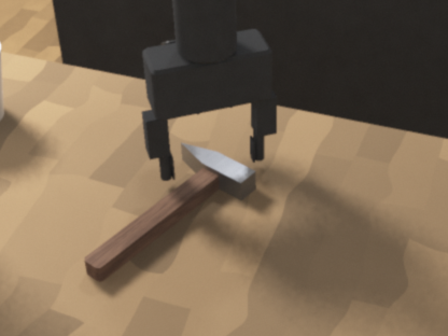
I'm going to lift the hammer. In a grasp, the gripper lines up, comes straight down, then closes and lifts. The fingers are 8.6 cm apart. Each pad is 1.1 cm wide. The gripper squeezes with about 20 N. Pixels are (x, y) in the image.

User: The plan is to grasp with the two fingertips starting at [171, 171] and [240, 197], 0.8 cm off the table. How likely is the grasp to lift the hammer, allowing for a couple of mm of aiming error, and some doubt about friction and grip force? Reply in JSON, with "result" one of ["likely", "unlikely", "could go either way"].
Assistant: {"result": "could go either way"}
